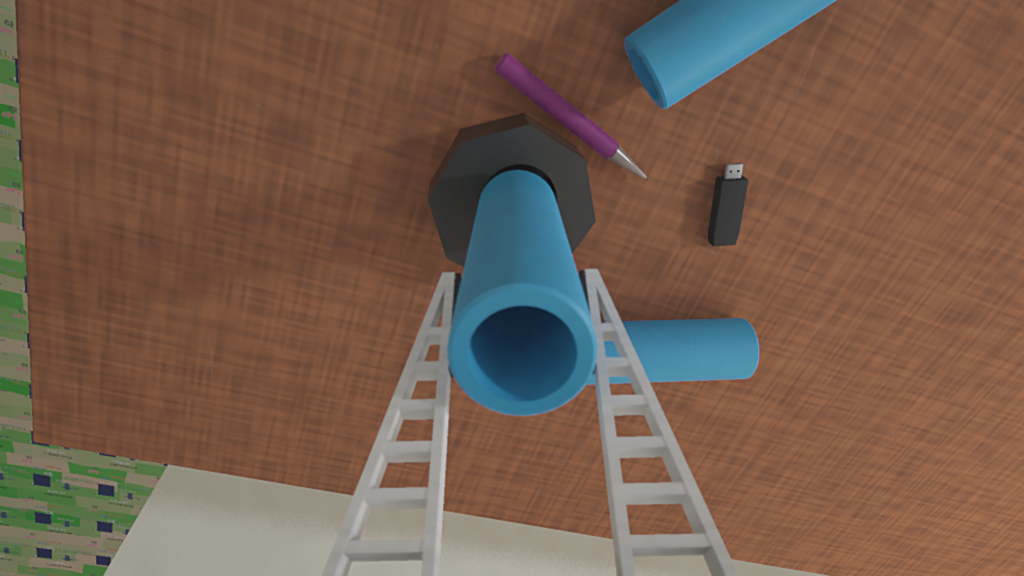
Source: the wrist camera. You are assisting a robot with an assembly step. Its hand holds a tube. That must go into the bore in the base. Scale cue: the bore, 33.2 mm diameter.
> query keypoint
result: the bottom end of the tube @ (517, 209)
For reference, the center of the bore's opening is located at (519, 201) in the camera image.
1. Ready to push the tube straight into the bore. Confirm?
Not yet. Swing the tube's tail end 3° right and 8° away from the camera, pivoting on its tip. Move the tube 1.6 mm right. Then slide it straight in.

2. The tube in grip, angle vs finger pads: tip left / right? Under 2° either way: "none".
none
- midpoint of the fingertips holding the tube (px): (519, 275)
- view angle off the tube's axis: 14°
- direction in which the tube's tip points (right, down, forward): [0.00, -0.39, 0.92]
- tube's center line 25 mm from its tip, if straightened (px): (523, 232)
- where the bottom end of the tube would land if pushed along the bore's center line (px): (515, 201)
